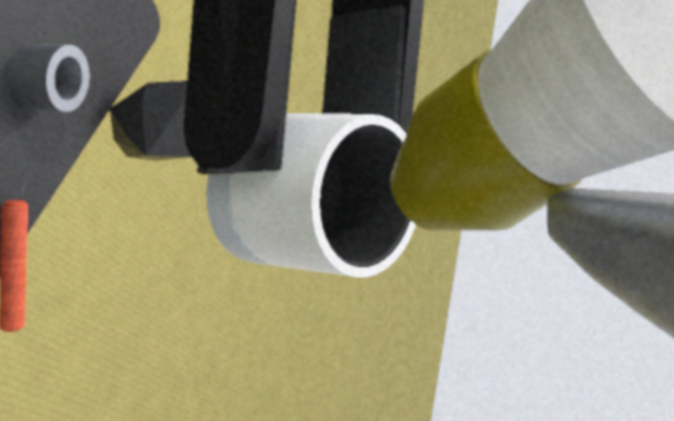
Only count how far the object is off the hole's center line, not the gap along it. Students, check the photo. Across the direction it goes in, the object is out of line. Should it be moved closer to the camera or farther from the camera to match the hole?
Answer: Farther
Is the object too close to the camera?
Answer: Yes.
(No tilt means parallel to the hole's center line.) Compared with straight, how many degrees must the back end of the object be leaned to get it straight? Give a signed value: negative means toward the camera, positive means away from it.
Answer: +5°
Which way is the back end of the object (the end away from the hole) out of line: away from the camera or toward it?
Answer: Toward it
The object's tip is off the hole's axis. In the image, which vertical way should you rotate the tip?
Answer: Up
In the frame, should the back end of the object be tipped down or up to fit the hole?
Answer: down
